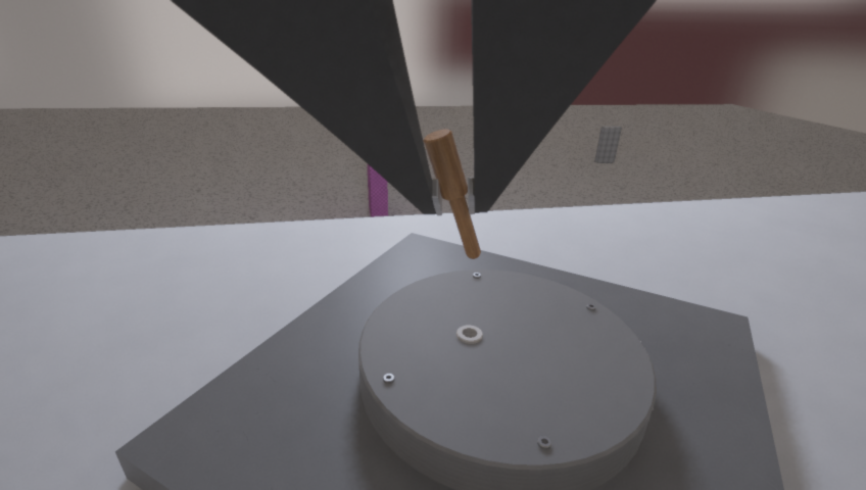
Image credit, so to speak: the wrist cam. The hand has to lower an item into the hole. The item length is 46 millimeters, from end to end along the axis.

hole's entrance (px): (469, 332)
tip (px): (475, 257)
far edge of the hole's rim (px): (470, 328)
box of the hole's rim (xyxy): [462, 328, 477, 337]
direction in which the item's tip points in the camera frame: [0.29, 0.82, 0.49]
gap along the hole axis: 35.7 mm
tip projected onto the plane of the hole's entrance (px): (468, 337)
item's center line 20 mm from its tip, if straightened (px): (479, 204)

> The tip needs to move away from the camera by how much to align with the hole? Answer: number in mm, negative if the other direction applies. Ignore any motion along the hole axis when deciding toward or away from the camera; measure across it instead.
3.4

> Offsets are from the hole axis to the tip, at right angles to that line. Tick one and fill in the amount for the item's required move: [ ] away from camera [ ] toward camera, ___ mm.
Away from camera, 3.4 mm

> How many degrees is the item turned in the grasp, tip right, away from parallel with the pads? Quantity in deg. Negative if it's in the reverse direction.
13

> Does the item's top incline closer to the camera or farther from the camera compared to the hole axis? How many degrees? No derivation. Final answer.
6° closer

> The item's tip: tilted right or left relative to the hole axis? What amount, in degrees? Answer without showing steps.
18° right

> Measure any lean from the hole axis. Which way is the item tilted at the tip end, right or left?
Right
